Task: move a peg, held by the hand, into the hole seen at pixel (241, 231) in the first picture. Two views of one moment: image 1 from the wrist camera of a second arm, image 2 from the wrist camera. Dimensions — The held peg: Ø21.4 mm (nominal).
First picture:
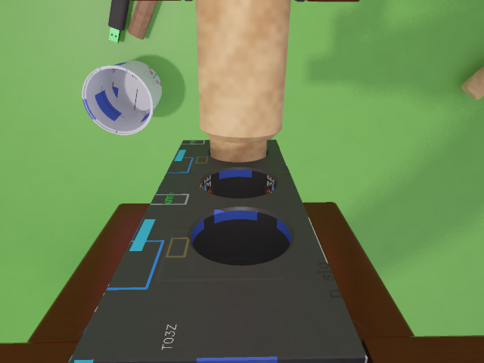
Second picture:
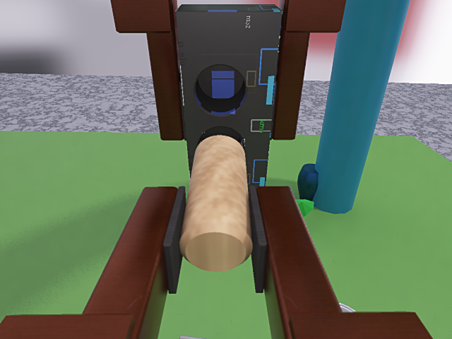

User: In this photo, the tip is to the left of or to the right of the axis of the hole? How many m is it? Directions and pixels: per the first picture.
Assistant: 0.0001 m left
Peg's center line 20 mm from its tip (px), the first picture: [242, 52]
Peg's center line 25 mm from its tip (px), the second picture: [218, 192]
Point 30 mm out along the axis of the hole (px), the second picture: [219, 122]
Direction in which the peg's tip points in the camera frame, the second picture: [0.01, -0.58, 0.82]
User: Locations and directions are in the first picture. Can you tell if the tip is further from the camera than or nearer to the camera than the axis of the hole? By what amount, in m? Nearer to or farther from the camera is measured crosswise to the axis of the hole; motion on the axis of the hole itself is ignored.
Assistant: 0.0220 m further
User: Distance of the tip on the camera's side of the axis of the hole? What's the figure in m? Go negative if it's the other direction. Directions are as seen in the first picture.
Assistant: -0.0220
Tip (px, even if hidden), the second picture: [220, 154]
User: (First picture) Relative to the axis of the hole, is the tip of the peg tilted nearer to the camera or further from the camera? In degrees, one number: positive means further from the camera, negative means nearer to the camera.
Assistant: 0
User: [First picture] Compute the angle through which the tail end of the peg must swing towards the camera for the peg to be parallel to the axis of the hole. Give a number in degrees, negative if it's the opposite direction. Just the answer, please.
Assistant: 0
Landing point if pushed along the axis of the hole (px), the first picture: [240, 189]
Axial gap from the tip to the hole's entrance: 0.0163 m
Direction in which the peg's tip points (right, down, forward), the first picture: [-0.02, 0.92, 0.40]
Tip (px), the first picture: [240, 133]
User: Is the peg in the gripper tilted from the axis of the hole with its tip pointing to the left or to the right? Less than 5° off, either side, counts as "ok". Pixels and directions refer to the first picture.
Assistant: ok
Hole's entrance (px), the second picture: [220, 91]
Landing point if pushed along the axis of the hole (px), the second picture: [220, 136]
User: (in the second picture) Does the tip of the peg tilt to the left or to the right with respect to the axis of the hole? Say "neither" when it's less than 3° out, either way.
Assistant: neither
